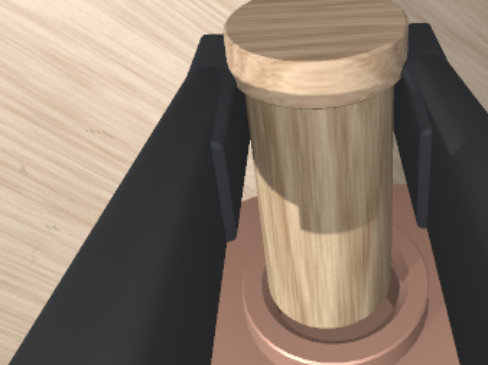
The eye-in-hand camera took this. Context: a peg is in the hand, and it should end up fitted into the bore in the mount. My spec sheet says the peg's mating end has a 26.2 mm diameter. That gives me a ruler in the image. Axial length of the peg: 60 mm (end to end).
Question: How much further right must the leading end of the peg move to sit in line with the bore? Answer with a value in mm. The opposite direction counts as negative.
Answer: +1.2
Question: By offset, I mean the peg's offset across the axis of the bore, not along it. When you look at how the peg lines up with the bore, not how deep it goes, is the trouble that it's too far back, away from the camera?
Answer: Yes
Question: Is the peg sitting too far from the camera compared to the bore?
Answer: Yes
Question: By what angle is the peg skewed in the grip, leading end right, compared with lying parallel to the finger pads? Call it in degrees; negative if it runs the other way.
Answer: 0
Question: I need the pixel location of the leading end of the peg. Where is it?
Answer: (329, 272)
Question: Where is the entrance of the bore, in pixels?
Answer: (335, 274)
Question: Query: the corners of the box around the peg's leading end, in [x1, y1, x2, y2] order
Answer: [268, 226, 391, 328]
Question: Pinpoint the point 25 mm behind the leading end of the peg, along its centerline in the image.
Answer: (324, 181)
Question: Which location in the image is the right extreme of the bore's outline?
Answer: (399, 270)
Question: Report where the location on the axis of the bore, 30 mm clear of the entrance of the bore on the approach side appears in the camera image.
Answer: (330, 162)
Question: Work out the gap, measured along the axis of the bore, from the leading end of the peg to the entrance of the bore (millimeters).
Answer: 0.2
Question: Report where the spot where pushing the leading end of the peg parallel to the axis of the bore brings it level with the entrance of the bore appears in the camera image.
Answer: (329, 272)
